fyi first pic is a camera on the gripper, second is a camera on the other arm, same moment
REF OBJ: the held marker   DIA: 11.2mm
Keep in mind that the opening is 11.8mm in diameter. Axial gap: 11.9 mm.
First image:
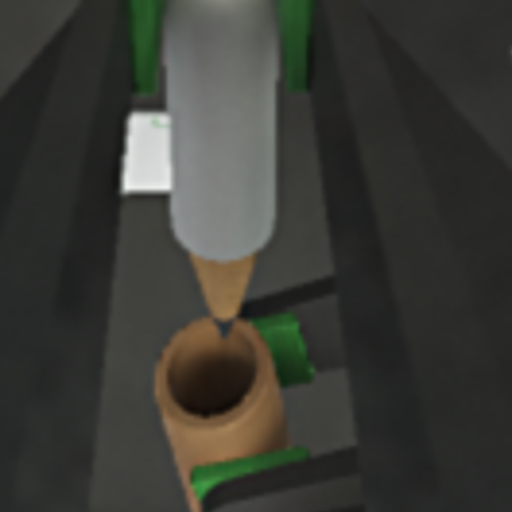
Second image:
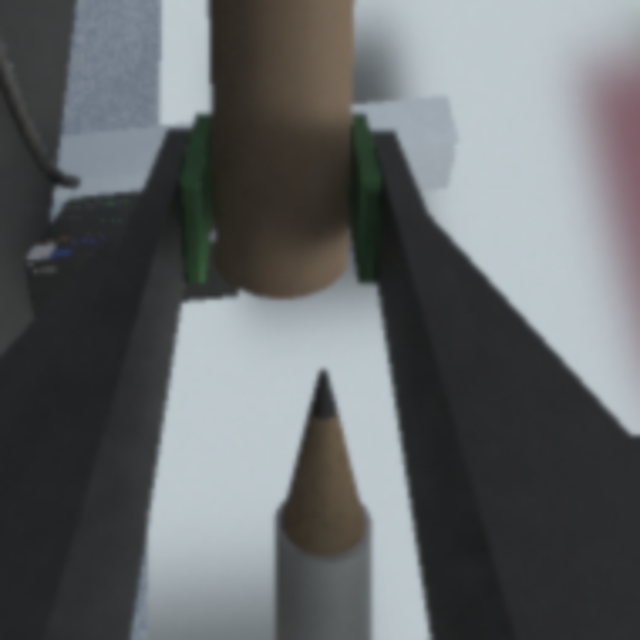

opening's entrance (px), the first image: [212, 369]
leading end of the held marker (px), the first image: [224, 334]
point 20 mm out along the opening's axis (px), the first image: [179, 251]
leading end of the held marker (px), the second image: [323, 372]
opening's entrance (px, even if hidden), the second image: [280, 258]
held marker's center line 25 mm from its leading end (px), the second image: [323, 579]
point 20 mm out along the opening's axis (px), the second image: [280, 403]
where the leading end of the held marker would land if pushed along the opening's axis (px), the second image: [325, 280]
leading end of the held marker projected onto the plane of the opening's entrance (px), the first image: [243, 404]
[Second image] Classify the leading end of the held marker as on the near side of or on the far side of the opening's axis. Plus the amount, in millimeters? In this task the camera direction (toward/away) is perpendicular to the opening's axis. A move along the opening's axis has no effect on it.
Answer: near side, 3.7 mm
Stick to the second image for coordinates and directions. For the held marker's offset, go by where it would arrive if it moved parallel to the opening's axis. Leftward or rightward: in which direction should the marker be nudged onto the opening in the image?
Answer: Leftward
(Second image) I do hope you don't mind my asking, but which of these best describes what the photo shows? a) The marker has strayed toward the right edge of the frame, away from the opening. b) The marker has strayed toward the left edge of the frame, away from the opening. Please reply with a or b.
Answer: a
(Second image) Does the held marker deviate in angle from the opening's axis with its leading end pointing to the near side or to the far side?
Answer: far side
